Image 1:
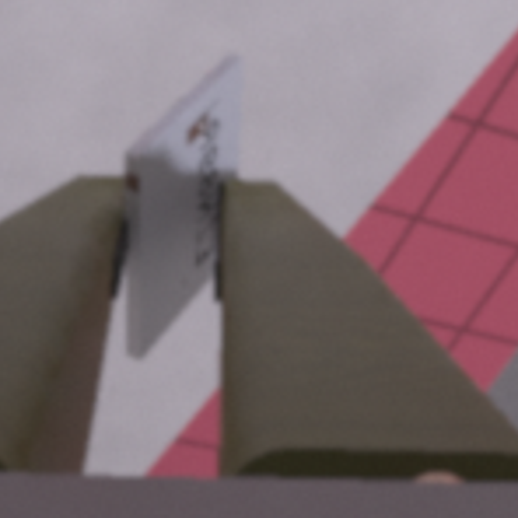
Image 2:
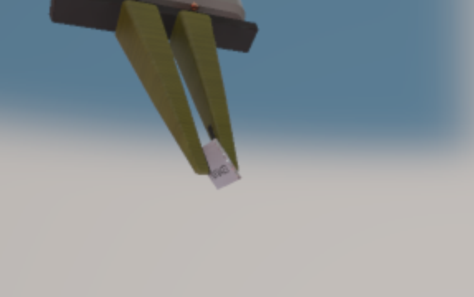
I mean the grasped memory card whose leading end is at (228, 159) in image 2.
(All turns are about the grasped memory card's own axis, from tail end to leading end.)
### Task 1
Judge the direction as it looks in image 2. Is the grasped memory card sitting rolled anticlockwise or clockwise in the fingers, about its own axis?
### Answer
anticlockwise
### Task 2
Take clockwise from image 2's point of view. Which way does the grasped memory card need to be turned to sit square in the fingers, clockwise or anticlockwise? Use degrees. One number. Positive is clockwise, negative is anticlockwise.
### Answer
28.5
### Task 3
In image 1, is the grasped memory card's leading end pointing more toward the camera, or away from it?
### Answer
away
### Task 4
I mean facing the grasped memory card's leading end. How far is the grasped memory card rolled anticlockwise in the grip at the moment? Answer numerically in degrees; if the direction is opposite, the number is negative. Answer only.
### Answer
28.5
